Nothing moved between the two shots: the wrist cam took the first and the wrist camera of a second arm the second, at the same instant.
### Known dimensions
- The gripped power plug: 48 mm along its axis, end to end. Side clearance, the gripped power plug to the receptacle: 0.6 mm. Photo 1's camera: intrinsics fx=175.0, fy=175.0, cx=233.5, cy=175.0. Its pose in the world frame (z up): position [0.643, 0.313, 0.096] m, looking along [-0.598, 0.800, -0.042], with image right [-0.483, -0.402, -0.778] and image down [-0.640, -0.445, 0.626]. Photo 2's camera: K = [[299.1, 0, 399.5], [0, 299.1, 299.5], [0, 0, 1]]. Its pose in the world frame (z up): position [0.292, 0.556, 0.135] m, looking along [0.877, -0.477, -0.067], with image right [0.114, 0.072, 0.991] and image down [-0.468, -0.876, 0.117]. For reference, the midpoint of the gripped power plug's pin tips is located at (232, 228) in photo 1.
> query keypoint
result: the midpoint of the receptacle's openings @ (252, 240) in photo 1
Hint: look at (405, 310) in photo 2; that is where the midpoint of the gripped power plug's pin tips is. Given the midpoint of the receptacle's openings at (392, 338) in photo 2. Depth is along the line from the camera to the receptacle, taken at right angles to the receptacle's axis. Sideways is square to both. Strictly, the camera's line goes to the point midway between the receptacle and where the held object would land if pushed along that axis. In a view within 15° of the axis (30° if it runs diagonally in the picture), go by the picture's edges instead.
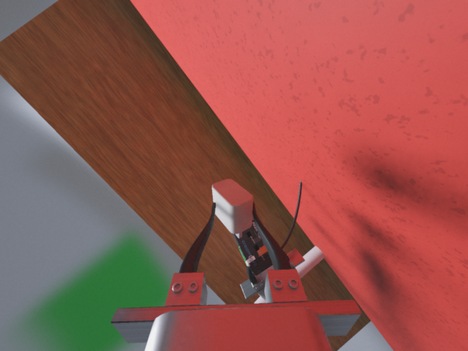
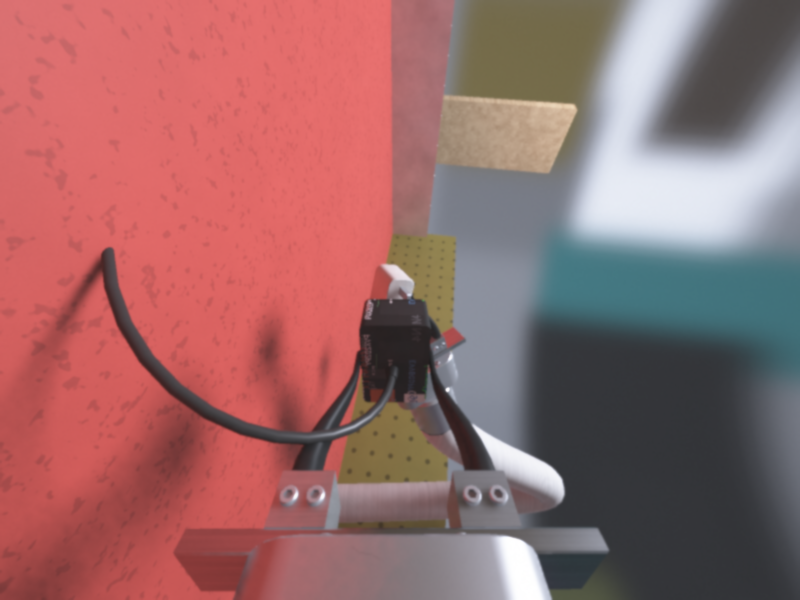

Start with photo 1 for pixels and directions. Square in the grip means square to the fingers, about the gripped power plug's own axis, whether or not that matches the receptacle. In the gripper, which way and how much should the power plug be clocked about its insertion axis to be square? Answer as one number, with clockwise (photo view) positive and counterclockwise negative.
32.0°

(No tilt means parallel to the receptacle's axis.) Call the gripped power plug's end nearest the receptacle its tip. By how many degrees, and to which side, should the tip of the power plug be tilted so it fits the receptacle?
23.3° to the right

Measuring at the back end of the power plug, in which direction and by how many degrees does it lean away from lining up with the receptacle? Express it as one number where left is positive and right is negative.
-23.3°

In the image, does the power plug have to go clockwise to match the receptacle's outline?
Yes.

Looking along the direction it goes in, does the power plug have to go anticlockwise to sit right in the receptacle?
No

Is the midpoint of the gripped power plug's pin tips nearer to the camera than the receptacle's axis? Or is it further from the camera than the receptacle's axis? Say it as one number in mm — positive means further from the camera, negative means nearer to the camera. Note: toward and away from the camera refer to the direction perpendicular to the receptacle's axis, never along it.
-9.4

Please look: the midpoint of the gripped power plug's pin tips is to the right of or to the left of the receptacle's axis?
left

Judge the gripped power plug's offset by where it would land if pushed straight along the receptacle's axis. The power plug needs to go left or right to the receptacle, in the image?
Right

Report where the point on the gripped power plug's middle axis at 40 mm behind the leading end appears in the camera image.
(231, 197)

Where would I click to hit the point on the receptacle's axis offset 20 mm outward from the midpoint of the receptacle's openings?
(247, 232)

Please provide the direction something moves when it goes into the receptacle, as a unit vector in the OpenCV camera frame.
[0.38, 0.71, 0.59]

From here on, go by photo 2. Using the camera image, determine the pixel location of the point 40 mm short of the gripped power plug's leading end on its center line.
(387, 288)

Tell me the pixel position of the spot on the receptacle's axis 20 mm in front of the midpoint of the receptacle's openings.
(392, 321)

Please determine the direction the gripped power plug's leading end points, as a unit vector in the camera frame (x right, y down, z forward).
[0.40, 0.46, -0.79]

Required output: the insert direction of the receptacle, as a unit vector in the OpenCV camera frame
[0.01, 0.48, -0.88]

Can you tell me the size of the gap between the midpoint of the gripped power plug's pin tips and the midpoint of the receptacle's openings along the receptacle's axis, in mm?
52.3 mm

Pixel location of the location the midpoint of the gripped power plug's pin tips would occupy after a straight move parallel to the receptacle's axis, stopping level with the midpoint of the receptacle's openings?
(407, 351)

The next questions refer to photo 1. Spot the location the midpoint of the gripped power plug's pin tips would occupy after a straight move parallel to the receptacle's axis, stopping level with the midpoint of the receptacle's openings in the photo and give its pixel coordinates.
(249, 251)

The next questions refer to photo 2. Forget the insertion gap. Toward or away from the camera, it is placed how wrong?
Too far away from the camera

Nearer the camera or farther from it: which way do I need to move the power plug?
Nearer the camera.

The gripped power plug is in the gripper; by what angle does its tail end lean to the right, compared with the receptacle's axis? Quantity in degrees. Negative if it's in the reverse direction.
-23.2

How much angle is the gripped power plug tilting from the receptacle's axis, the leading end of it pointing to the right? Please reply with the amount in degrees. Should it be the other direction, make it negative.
23.2
